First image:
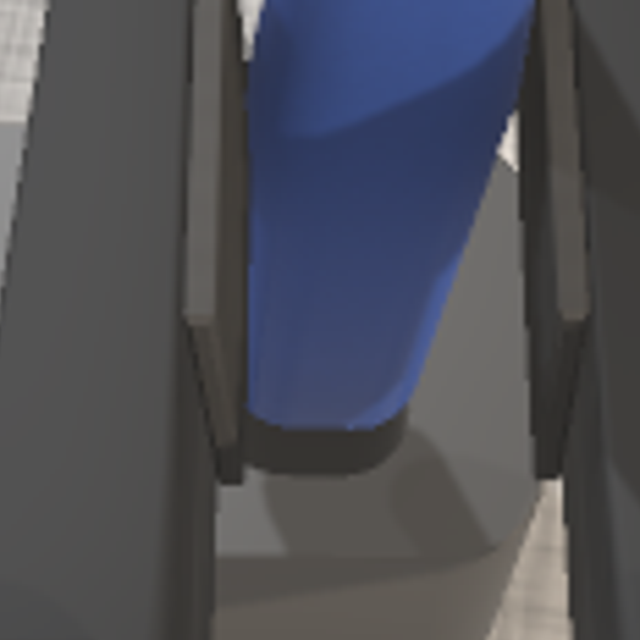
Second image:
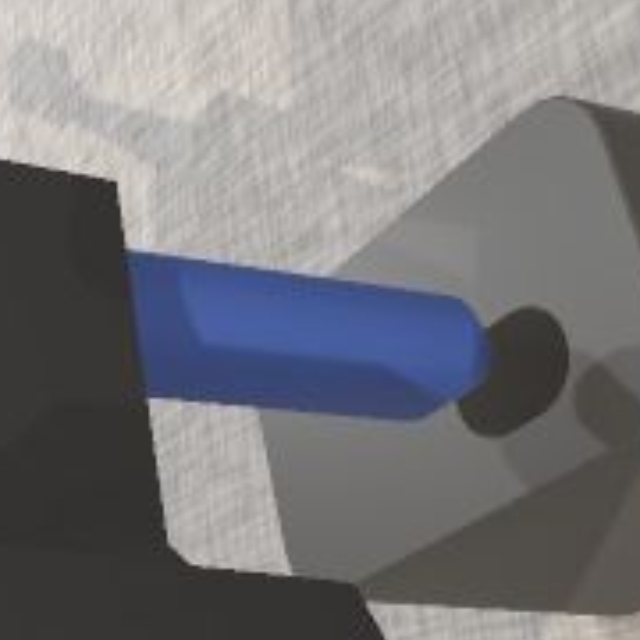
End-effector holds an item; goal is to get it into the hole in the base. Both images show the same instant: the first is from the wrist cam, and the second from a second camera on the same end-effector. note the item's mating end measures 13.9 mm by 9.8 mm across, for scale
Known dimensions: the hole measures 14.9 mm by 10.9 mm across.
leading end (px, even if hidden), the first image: (320, 378)
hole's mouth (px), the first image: (312, 407)
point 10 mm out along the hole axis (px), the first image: (313, 361)
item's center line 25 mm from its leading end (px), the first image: (345, 259)
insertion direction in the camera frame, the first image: [-0.04, 0.44, 0.90]
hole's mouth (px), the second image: (508, 373)
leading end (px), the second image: (459, 363)
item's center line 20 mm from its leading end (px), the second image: (285, 342)
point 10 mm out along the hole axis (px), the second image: (423, 362)
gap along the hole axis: 6 mm
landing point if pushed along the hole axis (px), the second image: (512, 370)
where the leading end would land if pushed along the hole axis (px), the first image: (318, 406)

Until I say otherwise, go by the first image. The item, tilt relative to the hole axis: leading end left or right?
left

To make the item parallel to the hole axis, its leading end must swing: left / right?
right

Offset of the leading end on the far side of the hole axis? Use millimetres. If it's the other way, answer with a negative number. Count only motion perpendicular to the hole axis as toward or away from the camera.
0

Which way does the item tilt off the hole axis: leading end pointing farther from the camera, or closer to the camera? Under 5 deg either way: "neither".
neither

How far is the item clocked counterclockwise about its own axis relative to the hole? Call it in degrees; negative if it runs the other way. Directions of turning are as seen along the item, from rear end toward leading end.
+1

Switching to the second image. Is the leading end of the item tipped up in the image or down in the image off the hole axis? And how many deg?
1 deg up
